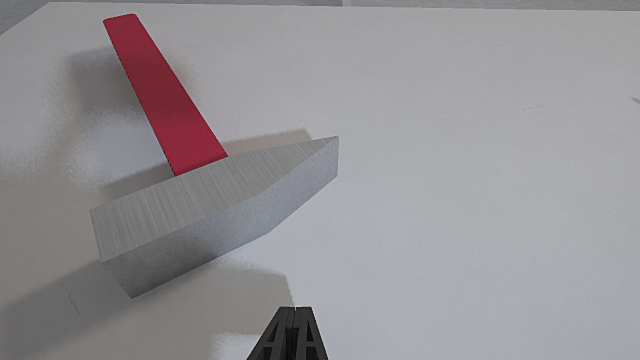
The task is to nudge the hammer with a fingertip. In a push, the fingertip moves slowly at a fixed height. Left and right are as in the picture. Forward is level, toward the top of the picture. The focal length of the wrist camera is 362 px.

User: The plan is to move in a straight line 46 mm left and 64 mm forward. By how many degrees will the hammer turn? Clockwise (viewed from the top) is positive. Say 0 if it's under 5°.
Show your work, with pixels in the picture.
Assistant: The push goes from (295, 327) to (212, 202).
In the picture, it goes mostly up.
The center of mass is at (206, 191).
The push's line passes through the center of mass.
Pushing up, through the center of mass, slides it with almost no turn.
Answer: 0

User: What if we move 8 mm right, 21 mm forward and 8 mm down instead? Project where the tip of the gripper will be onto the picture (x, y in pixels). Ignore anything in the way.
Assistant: (316, 287)

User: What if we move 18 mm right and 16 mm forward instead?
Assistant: (338, 289)

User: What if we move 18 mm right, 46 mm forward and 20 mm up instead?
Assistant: (337, 205)

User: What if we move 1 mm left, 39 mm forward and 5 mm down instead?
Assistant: (298, 250)
